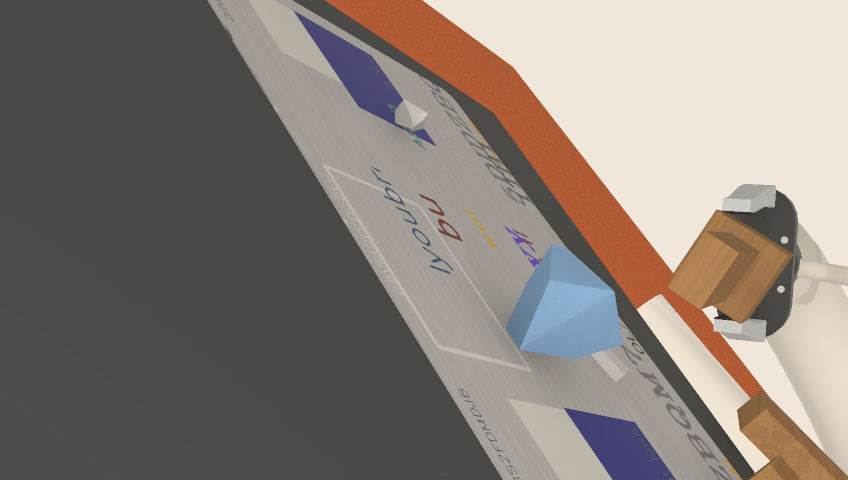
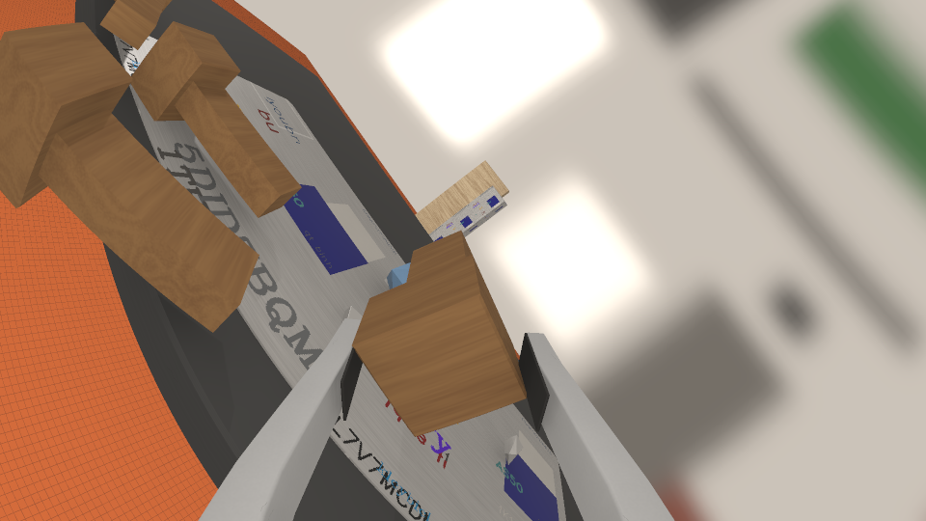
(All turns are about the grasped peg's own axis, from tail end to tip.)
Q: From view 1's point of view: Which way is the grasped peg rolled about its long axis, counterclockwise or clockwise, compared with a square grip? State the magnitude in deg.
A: 30° clockwise
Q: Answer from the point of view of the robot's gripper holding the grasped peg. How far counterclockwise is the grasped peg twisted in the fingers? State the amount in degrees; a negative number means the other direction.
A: 30
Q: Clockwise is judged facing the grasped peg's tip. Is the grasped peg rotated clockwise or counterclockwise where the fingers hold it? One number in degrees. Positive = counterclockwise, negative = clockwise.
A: -30
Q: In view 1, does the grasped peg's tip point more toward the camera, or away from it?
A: Toward
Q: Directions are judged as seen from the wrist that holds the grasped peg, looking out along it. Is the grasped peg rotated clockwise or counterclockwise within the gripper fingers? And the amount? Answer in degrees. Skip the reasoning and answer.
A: 30° counterclockwise
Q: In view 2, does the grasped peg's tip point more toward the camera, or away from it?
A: Away
